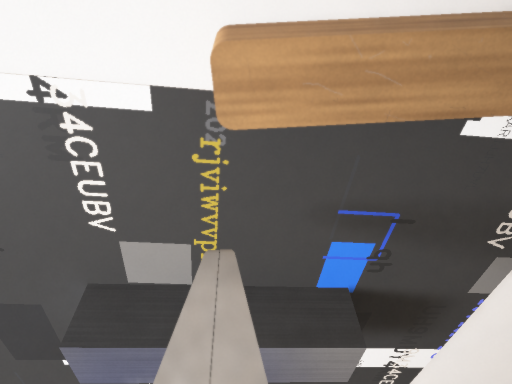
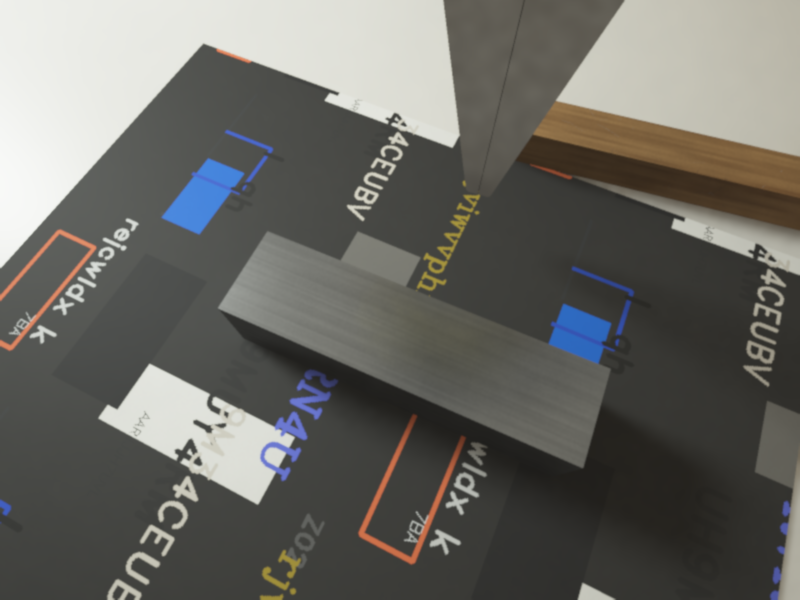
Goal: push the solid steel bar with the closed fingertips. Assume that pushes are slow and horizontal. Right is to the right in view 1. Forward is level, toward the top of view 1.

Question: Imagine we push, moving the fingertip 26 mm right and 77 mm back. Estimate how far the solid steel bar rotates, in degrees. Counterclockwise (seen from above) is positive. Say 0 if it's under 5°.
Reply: -23

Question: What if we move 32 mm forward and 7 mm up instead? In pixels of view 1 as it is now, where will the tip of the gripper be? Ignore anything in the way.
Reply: (209, 184)

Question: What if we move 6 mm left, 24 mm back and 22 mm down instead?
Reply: (213, 253)
